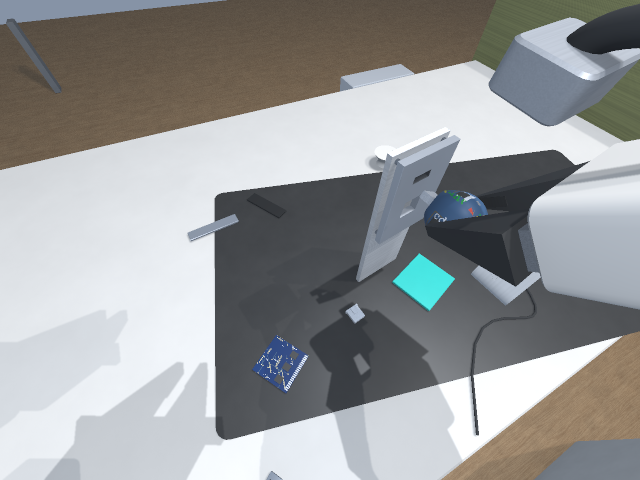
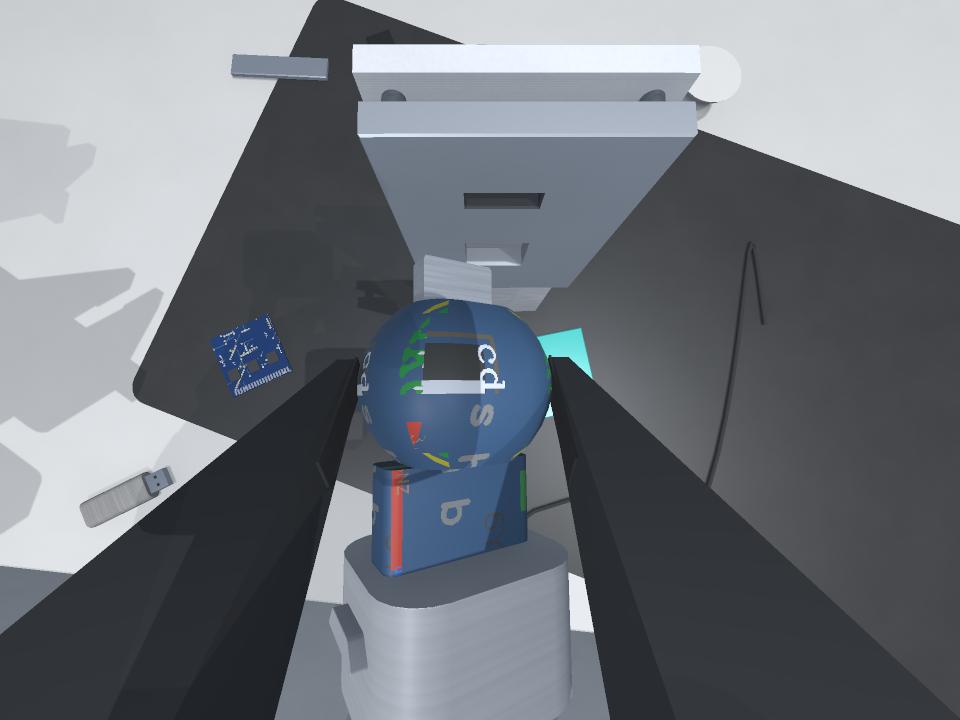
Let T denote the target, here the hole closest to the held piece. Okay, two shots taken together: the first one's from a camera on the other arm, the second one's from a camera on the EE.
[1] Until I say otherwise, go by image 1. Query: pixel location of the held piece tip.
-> (426, 194)

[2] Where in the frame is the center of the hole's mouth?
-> (421, 177)

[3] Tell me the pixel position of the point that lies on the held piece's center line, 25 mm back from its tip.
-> (450, 214)

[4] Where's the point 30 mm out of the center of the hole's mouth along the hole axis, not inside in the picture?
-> (449, 198)

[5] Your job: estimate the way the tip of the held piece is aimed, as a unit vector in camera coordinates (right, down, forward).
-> [-0.57, -0.67, 0.48]

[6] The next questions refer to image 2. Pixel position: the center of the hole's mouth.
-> (503, 201)

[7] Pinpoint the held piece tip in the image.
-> (453, 265)

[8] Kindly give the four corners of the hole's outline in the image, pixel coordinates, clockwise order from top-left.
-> (465, 194), (542, 193), (538, 207), (466, 208)

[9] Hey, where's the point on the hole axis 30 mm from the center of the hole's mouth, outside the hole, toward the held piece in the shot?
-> (505, 319)

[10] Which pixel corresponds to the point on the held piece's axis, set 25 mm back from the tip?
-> (453, 367)

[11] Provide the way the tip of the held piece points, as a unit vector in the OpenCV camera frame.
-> [-0.01, -1.00, 0.10]

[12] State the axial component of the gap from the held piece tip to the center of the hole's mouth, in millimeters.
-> 17

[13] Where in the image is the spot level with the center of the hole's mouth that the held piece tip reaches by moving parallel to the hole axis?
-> (453, 200)

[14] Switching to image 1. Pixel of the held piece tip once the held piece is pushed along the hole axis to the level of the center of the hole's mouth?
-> (411, 182)

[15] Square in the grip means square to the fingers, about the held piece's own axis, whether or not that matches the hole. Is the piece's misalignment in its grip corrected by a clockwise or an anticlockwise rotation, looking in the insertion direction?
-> Anticlockwise

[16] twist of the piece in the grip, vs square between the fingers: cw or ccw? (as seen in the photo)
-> cw

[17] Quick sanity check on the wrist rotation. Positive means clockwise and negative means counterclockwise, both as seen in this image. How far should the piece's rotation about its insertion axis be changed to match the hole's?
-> -31°

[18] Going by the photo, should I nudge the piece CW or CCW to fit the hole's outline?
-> Nudge it 31° CCW.

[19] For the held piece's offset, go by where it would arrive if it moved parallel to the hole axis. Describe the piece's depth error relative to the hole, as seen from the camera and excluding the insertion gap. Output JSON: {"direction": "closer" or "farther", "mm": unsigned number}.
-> {"direction": "closer", "mm": 10}
